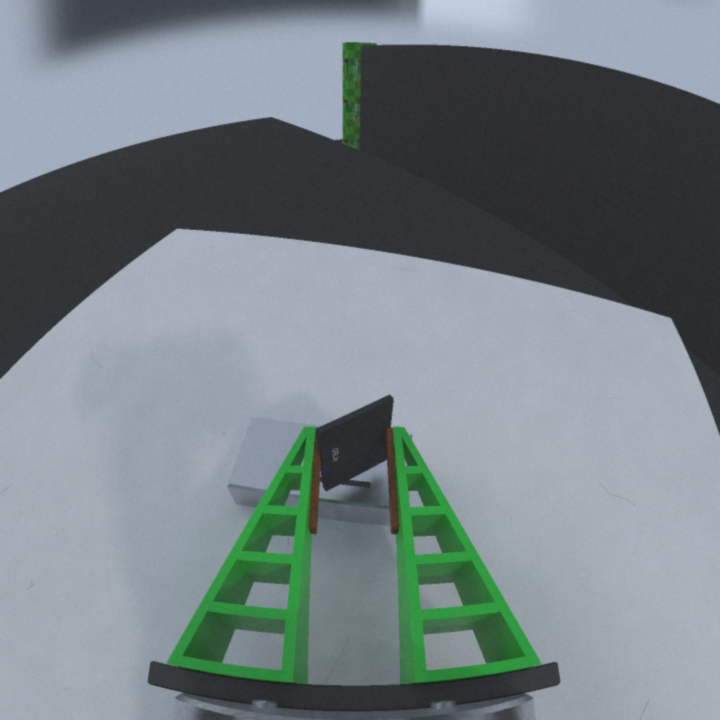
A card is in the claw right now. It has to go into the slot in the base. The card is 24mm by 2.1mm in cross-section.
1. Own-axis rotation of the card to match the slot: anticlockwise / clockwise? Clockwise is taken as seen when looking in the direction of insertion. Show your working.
Across its leading end, its midline runs from (324, 489) to (385, 458)
Matched to the slot, that would run from (320, 469) to (391, 477)
So it's rolled about 39° anticlockwise
Answer: clockwise

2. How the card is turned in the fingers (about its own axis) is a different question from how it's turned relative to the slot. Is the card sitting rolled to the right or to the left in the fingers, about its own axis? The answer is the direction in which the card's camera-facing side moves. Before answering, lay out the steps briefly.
Across its leading end, its midline runs from (324, 489) to (385, 458)
Square in the fingers, that would run from (319, 473) to (391, 473)
So it's rolled about 32° to the right
Answer: right
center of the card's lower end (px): (355, 473)
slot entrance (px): (335, 481)
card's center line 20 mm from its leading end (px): (355, 438)
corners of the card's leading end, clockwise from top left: (322, 487), (383, 456), (387, 460), (325, 492)
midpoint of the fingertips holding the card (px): (354, 431)
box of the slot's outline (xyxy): [300, 473, 370, 487]
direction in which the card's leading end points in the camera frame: [-0.01, 0.74, 0.68]
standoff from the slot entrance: 6.0 mm
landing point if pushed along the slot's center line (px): (355, 482)
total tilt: 0°
